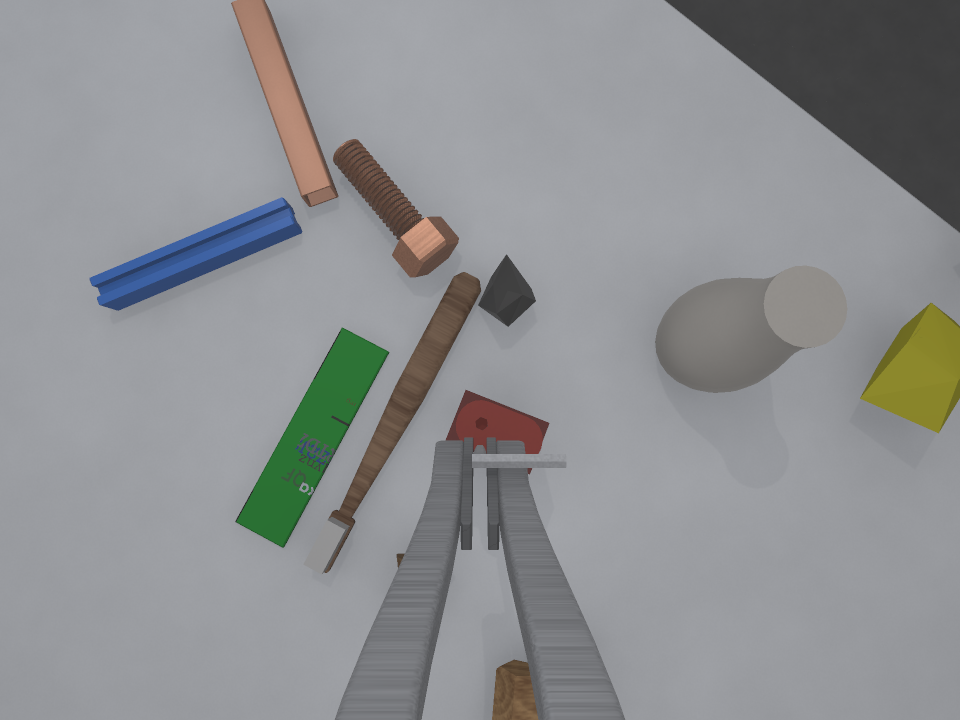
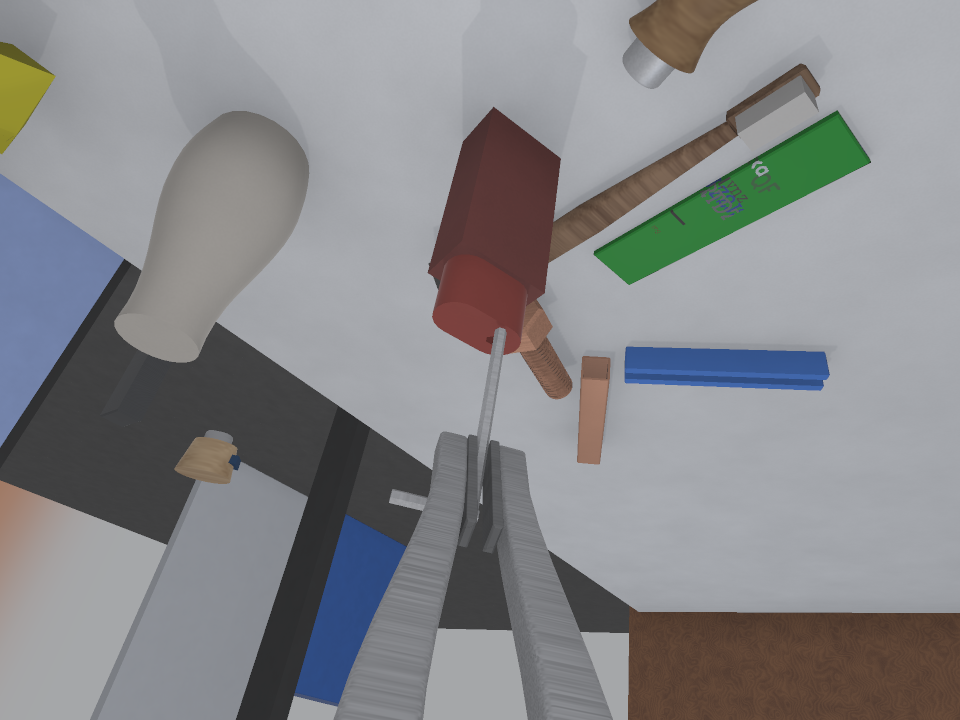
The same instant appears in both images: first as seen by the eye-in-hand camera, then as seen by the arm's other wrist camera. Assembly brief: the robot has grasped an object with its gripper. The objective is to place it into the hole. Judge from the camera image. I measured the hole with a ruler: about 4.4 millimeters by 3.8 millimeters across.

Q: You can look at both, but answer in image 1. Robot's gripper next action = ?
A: Turn the object 22° clockwise, as seen from its back end. Move the object 1 mm right and 8 mm up in the image. Then guide it straight in.
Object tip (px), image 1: (479, 449)
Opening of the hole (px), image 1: (481, 423)
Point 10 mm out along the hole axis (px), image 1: (481, 423)
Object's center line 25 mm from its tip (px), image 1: (479, 453)
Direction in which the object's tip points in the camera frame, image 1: [0.00, 0.10, 0.99]
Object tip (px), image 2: (500, 330)
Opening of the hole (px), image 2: (492, 340)
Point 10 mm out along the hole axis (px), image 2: (487, 367)
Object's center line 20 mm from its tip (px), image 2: (491, 389)
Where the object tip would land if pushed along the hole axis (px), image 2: (501, 325)
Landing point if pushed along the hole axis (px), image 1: (479, 449)
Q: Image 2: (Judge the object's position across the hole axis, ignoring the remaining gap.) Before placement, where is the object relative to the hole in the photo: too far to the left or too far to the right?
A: It's too far to the right.
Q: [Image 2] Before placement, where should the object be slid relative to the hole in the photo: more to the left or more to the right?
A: It should be slid more to the left.
